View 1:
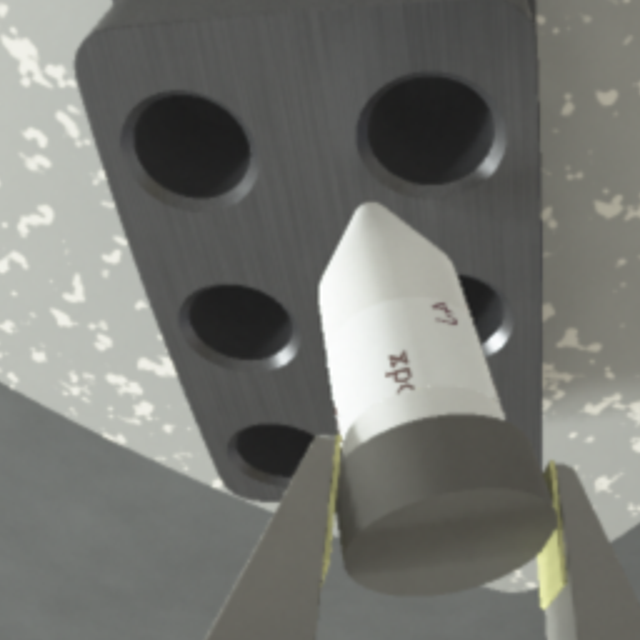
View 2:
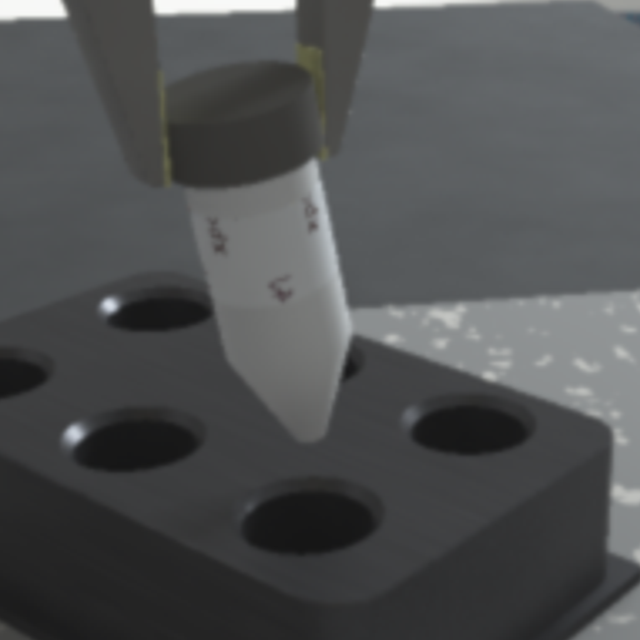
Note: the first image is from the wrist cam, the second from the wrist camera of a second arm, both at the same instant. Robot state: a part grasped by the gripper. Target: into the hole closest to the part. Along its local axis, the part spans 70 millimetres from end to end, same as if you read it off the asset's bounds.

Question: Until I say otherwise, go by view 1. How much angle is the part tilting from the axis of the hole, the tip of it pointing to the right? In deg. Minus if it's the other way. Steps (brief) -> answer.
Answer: Tip at (370, 214)
50 mm back along its center line: (422, 429)
If it were straight, that would be at (350, 426)
The difference has a component of 71.6 px to the right
At about 7.21 px/mm, that's 71.6 / 7.21 = 9.9 mm
Its back end leans asin(9.9 / 50) = 11° that way, so its tip points to the left
=> -11

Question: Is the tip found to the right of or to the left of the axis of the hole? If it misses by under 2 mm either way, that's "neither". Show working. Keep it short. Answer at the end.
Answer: Tip at (370, 214), hole at (431, 138)
Gap along the axis ≈ 7.8 mm
Pushed straight in, it lands at (373, 190)
Its miss has a component of 55.2 px to the left
Scale that way ≈ 5.33 px/mm
Offset = 55.2 / 5.33 = 10.4 mm
=> Left

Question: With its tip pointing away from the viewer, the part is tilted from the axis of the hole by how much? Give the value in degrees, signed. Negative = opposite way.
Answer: -1

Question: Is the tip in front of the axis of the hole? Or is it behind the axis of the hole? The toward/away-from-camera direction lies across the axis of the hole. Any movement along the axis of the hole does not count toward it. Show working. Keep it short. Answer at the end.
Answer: View 1: tip at (370, 214), hole at (431, 138)
View 2: tip at (310, 434), hole at (307, 514)
Let g be the gap along the axis, d the offset away from view 1's camera, and s the offset to the right in view 1
s ≈ -10.4 mm
In view 1 it looks 14.1 mm out along the axis: 0.52 g + 0.85 d + 0.05 s = 14.1
In view 2 it looks 14.8 mm out along the axis: 0.87 g + 0.4 d - 0.3 s = 14.8
Solving: g = 7.7 mm, d = 12.5 mm
=> Behind
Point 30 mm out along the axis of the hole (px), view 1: (431, 239)
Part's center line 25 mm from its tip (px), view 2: (284, 320)
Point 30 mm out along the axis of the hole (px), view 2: (304, 362)
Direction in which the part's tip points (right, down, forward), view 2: [0.12, 0.88, 0.46]
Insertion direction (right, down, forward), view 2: [-0.04, 0.94, 0.34]
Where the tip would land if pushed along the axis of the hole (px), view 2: (311, 470)
